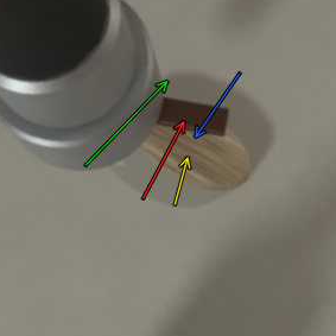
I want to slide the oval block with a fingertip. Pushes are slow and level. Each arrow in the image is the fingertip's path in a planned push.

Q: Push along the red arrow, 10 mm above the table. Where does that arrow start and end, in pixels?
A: From [143, 198] to [183, 122]

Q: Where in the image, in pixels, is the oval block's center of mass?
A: [190, 144]

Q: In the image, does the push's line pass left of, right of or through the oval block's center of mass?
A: Left of it

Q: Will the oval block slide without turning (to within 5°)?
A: No.
